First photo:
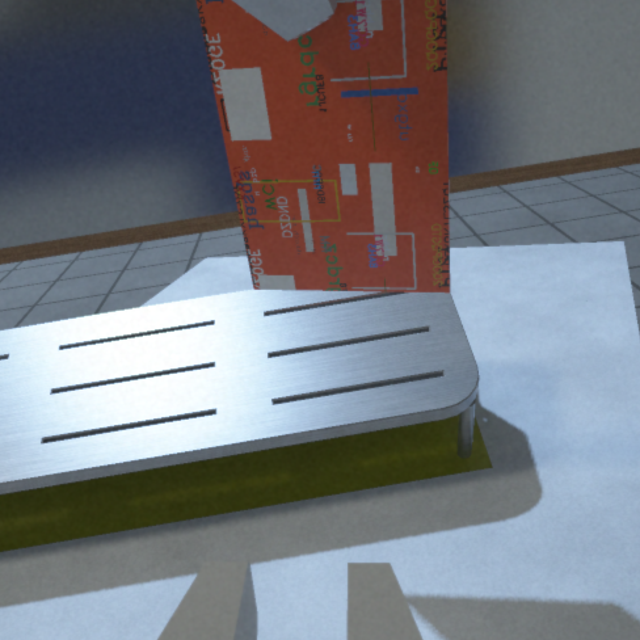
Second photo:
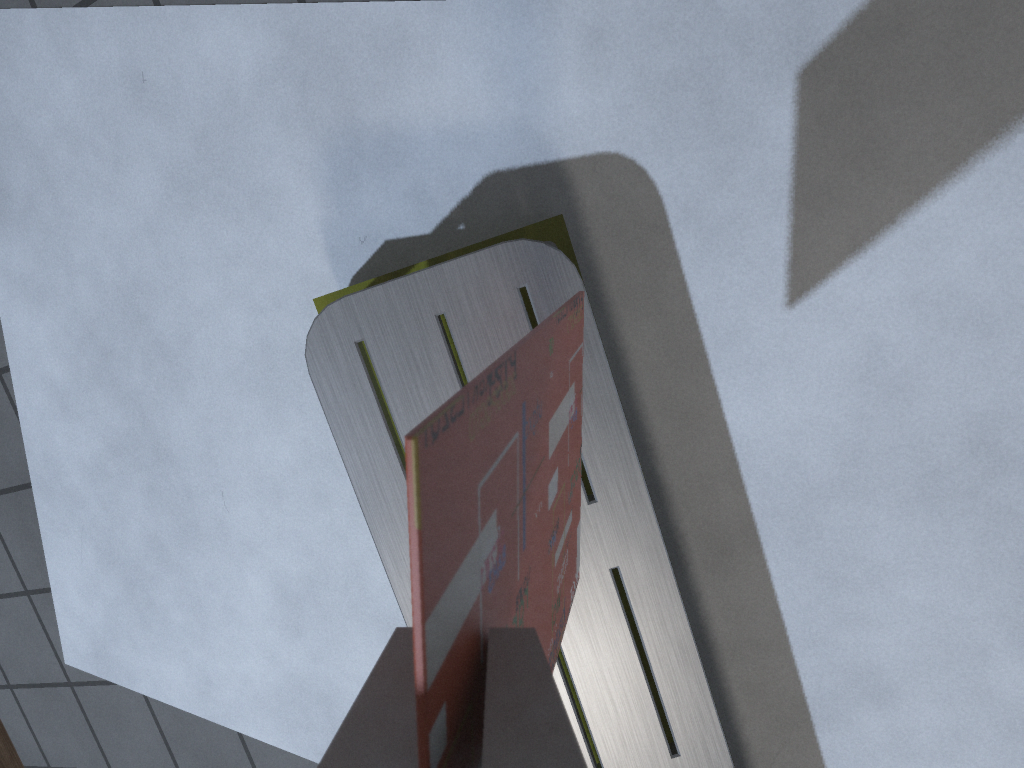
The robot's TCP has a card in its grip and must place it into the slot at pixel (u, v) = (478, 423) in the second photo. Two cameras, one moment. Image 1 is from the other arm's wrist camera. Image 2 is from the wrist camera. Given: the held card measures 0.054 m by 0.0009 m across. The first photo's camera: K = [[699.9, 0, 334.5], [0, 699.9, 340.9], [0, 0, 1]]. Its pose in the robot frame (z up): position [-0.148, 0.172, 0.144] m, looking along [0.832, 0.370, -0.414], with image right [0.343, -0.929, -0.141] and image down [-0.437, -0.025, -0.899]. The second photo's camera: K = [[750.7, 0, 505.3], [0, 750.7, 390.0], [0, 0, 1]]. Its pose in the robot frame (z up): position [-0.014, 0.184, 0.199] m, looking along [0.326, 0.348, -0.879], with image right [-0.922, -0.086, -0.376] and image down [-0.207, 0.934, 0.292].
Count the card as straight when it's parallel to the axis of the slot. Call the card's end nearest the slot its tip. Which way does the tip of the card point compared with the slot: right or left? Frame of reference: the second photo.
Right
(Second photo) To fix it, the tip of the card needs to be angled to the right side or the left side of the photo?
It needs to be angled to the left side.
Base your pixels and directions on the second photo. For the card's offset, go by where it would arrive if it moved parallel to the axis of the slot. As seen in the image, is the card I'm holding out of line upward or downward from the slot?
upward
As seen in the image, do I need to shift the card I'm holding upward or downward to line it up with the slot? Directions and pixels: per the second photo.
downward
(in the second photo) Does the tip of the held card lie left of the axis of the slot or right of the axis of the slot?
right
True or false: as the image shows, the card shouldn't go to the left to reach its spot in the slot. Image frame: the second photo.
False
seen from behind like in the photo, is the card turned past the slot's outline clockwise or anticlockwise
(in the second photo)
clockwise
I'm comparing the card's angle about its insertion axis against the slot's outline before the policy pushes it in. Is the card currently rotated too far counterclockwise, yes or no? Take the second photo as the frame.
No.
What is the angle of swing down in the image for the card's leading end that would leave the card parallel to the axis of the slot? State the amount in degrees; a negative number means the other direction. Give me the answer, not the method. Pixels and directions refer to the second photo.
2.9
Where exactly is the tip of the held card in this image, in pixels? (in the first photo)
(349, 290)
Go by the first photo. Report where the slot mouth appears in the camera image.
(349, 341)
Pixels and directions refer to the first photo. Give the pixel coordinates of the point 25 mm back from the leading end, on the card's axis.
(339, 204)
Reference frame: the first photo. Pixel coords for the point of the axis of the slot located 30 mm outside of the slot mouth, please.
(341, 275)
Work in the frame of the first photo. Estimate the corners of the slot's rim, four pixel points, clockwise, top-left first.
(271, 353), (426, 327), (427, 330), (271, 356)
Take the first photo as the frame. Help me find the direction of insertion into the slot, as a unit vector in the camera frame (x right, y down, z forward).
[0.10, 0.68, 0.73]
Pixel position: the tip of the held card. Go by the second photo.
(579, 440)
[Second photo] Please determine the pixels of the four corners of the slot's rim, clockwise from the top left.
(438, 319), (444, 316), (516, 522), (510, 524)
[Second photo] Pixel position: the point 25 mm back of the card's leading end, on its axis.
(557, 490)
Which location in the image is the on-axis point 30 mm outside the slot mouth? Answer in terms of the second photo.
(470, 457)
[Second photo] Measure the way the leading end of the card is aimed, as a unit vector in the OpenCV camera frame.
[0.22, -0.23, 0.95]
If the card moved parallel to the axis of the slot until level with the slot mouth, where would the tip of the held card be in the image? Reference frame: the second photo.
(565, 394)
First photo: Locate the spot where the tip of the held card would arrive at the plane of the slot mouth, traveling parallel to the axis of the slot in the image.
(360, 391)
